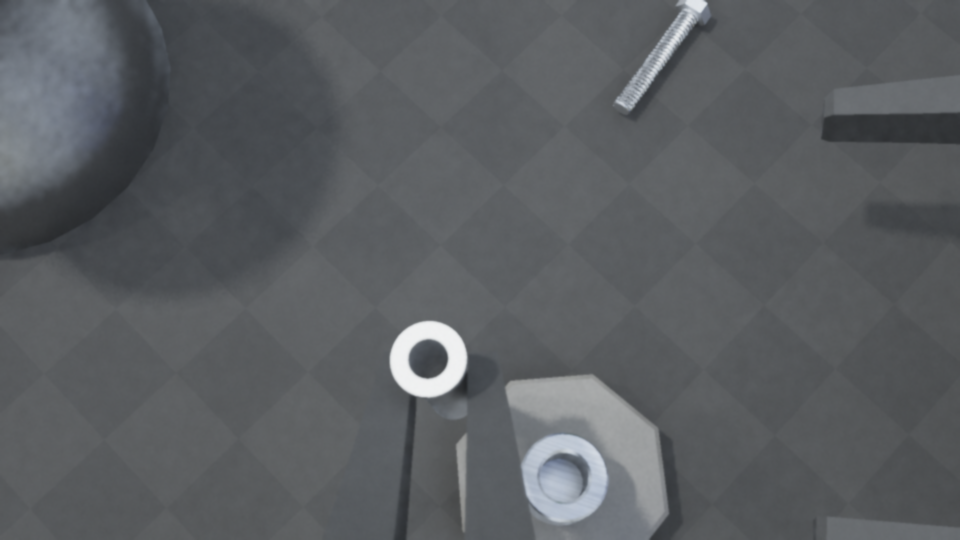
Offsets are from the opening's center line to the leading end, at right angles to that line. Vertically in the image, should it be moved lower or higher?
Lower
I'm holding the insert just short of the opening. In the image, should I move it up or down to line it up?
down
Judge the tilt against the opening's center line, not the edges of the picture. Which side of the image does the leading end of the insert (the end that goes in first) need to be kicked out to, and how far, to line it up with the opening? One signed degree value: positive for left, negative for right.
5°
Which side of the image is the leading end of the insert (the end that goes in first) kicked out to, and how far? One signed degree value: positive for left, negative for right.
-5°
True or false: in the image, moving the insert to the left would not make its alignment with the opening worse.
False
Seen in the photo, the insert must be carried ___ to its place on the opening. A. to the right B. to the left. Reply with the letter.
A
